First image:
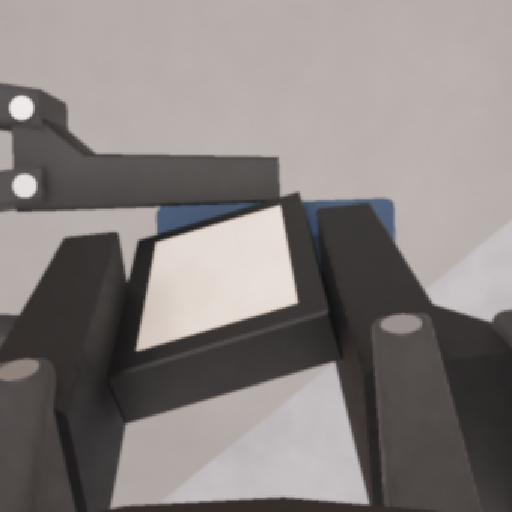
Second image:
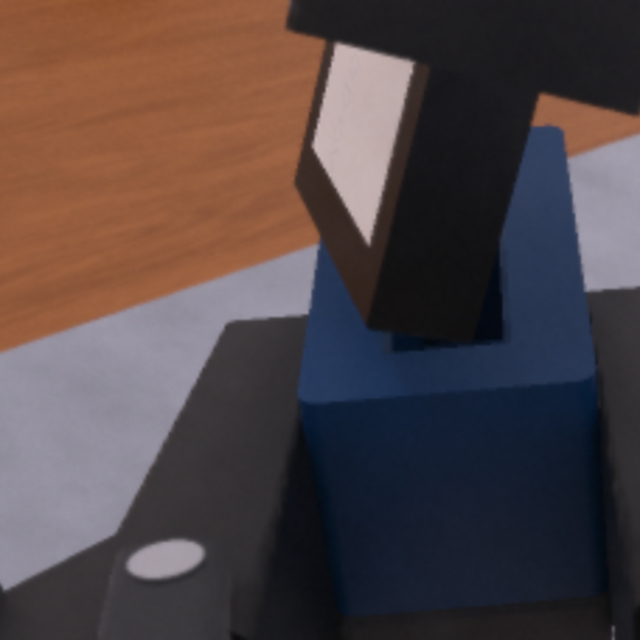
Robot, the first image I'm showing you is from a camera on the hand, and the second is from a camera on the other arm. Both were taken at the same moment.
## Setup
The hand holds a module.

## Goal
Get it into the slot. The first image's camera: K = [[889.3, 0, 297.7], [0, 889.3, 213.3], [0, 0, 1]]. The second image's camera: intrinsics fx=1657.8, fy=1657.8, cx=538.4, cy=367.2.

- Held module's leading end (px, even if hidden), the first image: (224, 233)
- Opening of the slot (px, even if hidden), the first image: (273, 260)
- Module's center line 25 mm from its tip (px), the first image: (225, 289)
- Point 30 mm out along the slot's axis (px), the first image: (246, 272)
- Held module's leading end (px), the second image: (373, 259)
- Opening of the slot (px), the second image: (447, 245)
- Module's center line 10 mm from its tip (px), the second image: (402, 140)
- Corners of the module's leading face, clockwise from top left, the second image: (297, 190), (377, 203), (464, 343), (368, 330)
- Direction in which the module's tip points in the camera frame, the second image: [-0.26, 0.90, 0.34]
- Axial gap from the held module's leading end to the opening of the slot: 3.8 mm
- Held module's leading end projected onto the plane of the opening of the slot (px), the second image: (379, 301)
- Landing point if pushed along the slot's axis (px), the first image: (228, 233)
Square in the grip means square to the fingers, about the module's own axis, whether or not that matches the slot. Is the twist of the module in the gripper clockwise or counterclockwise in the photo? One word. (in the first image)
counterclockwise
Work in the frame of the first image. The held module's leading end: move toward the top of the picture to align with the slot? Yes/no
No
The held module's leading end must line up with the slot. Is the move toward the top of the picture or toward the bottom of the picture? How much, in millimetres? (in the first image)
Down, 5.2 mm
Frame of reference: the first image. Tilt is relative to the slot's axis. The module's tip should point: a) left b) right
b
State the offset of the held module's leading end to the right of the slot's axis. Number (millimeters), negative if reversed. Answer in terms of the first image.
-8.9
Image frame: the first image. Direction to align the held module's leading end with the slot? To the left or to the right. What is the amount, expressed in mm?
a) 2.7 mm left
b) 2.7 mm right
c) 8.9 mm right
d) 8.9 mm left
c
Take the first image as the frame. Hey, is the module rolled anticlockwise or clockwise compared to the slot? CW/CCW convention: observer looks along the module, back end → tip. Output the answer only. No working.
Anticlockwise
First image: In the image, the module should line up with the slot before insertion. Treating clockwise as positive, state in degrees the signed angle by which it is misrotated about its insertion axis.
-14°
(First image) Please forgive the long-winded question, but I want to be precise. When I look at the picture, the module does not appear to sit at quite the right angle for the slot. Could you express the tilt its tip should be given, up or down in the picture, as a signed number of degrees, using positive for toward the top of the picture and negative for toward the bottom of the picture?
-19°
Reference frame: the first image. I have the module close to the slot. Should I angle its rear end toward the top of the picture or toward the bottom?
Top
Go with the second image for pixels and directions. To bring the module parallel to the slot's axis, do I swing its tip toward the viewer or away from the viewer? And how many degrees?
Away, 9°
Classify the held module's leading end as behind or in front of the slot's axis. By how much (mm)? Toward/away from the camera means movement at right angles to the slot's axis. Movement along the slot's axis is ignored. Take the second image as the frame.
In front, 8.2 mm
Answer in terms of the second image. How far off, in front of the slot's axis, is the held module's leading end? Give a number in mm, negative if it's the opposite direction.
8.2
